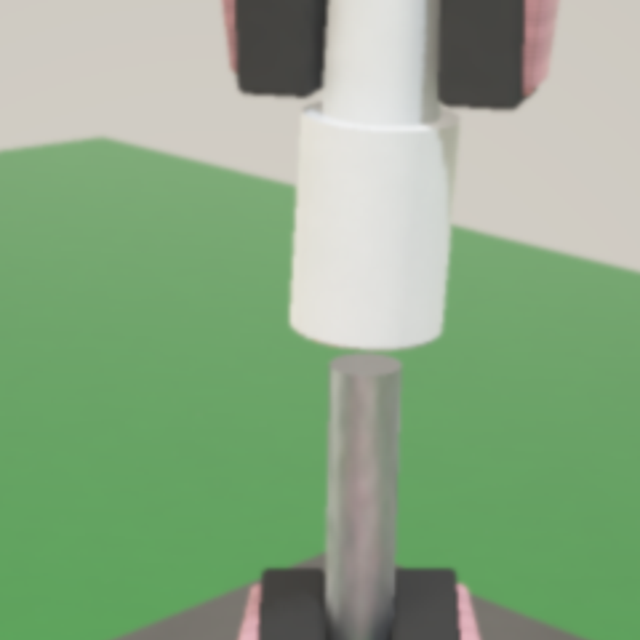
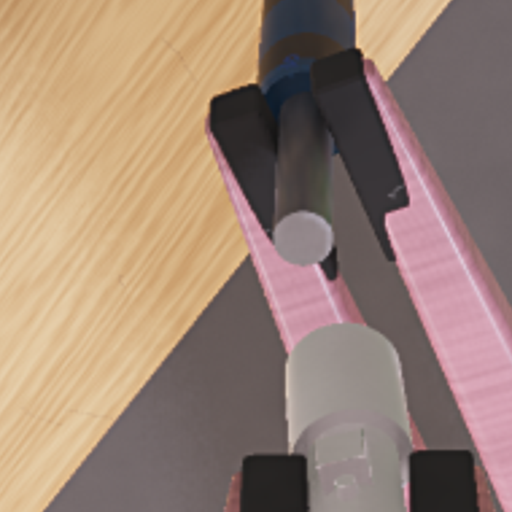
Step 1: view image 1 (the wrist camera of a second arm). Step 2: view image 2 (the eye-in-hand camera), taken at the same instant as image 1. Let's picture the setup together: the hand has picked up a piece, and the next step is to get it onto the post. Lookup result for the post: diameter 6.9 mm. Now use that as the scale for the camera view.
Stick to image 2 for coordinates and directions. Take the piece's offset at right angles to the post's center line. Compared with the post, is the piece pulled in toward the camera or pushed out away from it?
Pushed out

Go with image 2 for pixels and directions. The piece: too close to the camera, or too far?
Too far

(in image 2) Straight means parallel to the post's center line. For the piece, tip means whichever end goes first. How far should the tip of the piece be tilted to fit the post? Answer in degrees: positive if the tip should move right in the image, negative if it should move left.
+2.9°

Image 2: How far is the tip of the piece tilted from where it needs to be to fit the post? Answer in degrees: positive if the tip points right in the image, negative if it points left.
-2.9°

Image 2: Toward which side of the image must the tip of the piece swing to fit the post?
Right

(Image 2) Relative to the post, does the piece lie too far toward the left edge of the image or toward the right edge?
It lies too far toward the right edge.

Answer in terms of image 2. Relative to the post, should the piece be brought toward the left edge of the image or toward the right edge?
It should be brought toward the left edge.
